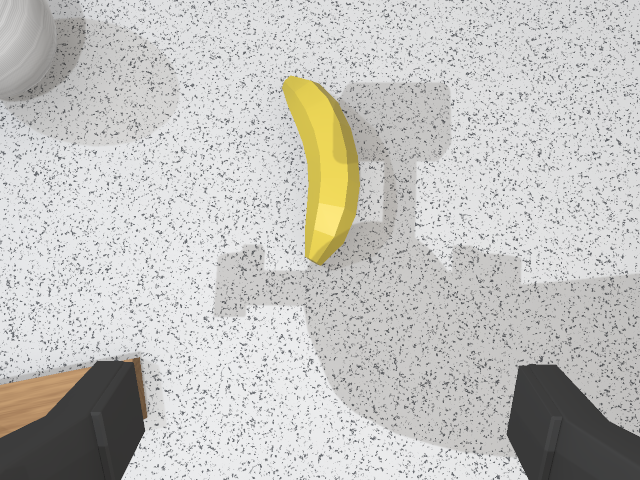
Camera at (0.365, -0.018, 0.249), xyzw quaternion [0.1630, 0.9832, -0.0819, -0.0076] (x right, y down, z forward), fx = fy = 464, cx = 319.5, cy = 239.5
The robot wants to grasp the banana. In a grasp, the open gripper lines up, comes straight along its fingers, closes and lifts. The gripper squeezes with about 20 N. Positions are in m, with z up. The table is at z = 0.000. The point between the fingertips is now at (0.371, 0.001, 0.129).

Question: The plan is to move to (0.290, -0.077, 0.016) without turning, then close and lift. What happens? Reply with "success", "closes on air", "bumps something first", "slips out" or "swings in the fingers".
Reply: bumps something first
